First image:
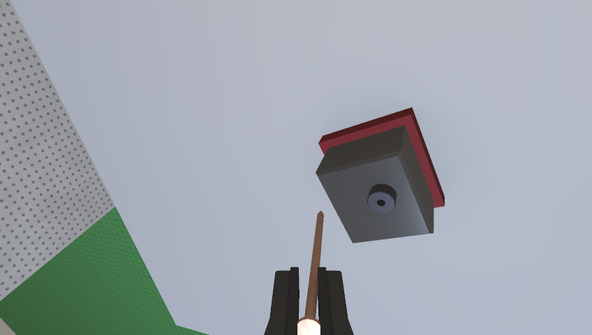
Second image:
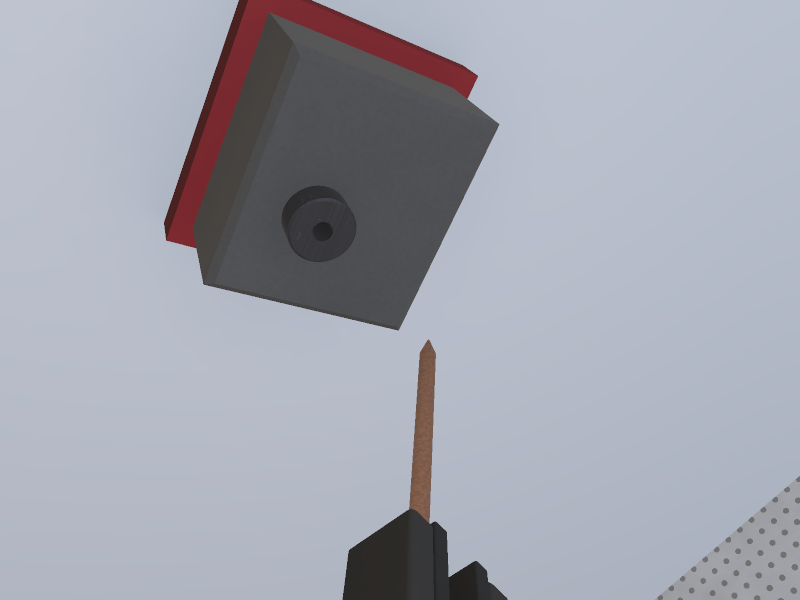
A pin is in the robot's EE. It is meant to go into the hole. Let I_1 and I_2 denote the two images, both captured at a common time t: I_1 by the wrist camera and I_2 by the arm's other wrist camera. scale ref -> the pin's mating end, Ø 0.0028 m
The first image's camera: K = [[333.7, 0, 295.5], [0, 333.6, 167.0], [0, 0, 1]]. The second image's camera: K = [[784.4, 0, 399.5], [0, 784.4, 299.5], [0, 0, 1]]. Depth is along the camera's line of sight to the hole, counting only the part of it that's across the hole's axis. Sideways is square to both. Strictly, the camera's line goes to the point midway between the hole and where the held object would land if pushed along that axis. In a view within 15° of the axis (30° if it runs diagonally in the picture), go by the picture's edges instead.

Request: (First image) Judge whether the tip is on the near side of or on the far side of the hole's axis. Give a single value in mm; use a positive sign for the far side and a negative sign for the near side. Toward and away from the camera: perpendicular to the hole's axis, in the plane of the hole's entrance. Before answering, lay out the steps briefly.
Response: The first image: tip at (321, 211), hole at (381, 202)
The second image: tip at (428, 340), hole at (322, 231)
Let g be the gap along the axis, d the offset away from the first image's camera, and s the offset to the right in the first image
s ≈ -23.2 mm
In the first image it looks 9.1 mm out along the axis: 0.62 g + 0.78 d + 0.1 s = 9.1
In the second image it looks 7.9 mm across the axis (right is positive): 0.99 d - 0.12 s = 7.9
Solving: g = 11.9 mm, d = 5.2 mm
So: +5.2
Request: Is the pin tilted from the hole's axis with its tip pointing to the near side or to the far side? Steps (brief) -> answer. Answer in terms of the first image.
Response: If it were straight, the pin would be seen about 43° from end-on
It's seen about 24° from end-on
Its tail end leans 43 - 24 = 19° to the near side, so its tip points to the far side
So: Far side
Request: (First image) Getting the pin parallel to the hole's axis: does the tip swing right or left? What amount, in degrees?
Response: 9° right
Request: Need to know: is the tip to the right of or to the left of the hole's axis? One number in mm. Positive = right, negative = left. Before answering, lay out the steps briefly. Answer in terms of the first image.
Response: Tip at (321, 211), hole at (381, 202)
Gap along the axis ≈ 11.9 mm
Pushed straight in, it lands at (328, 194)
Its miss has a component of 52.9 px left
Scale that way ≈ 2.28 px/mm
Offset = 52.9 / 2.28 = 23.2 mm
So: -23.2
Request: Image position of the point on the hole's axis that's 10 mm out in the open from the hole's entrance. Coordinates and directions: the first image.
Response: (377, 217)
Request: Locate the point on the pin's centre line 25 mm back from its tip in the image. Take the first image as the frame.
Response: (318, 239)
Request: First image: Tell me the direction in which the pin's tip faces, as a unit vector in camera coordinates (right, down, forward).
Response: [0.11, -0.29, 0.95]
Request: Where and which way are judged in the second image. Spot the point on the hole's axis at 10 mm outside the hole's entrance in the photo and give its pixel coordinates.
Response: (336, 258)
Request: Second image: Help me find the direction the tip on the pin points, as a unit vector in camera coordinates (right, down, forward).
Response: [0.06, -0.53, 0.85]
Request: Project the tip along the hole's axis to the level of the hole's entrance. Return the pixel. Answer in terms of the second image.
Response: (407, 306)
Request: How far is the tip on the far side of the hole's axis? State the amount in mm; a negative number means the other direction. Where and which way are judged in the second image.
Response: +22.8
